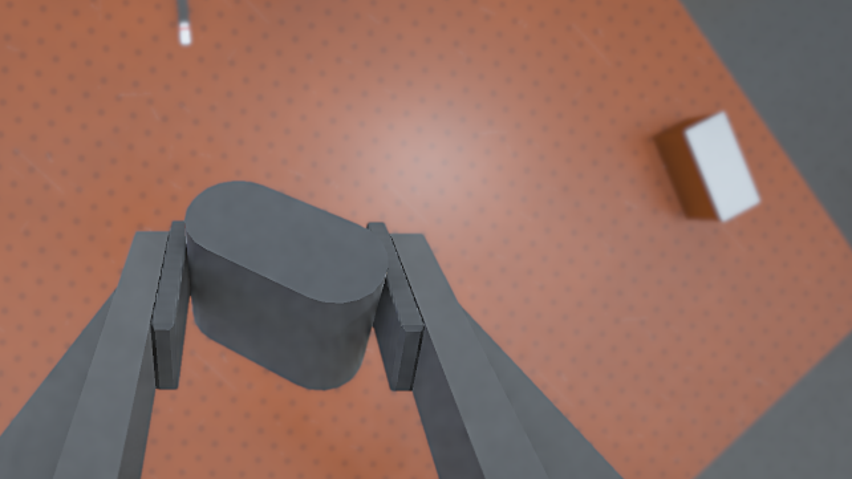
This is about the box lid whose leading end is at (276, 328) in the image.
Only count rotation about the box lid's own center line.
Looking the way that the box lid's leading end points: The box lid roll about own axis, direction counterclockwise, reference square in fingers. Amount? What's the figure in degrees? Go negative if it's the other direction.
-31
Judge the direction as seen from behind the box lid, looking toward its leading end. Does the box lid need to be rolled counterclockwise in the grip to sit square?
Yes
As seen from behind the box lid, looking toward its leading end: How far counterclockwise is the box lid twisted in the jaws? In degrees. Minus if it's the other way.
-31
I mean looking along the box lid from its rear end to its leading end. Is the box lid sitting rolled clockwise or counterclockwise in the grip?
Clockwise
